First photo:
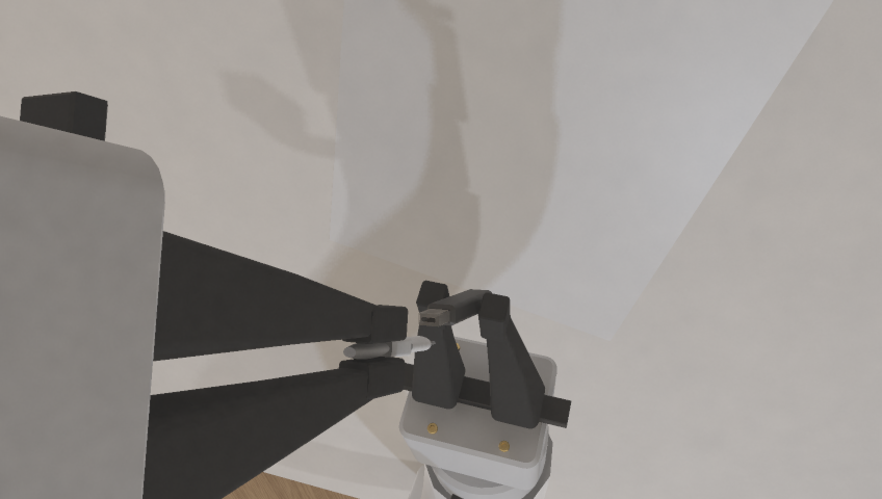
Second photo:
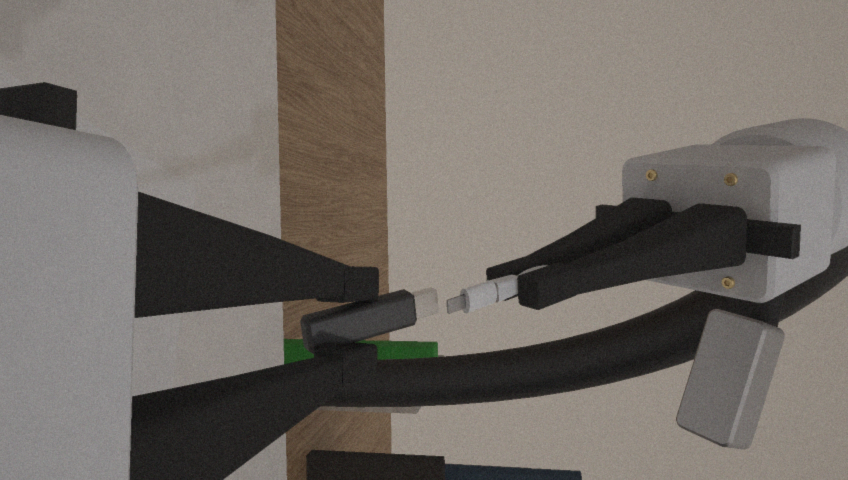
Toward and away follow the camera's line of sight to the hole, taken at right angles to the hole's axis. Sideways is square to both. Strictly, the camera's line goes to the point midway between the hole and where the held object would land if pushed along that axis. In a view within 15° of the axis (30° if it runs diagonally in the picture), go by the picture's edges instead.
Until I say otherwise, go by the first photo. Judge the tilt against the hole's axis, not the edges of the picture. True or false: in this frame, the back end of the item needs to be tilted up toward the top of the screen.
False

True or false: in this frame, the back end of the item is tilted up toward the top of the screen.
True

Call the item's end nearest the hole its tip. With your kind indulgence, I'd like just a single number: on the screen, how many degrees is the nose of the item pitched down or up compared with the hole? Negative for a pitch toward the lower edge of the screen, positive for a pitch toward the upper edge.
-8.1°

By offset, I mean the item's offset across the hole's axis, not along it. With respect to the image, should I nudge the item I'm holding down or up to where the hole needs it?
up

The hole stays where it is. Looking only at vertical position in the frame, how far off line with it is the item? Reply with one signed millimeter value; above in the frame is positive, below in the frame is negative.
-6.5 mm

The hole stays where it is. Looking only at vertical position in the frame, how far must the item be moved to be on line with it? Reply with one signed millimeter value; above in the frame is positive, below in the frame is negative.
+6.5 mm

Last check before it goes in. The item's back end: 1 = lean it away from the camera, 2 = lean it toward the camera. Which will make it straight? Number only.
1

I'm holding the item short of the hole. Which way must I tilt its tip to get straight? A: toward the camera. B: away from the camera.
A
